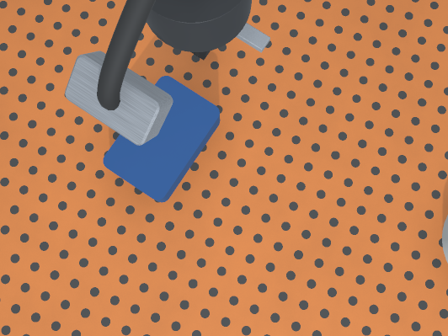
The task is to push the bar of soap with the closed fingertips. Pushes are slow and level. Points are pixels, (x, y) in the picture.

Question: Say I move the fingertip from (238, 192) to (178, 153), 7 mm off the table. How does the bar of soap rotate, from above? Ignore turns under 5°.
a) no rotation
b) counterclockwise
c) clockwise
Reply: a
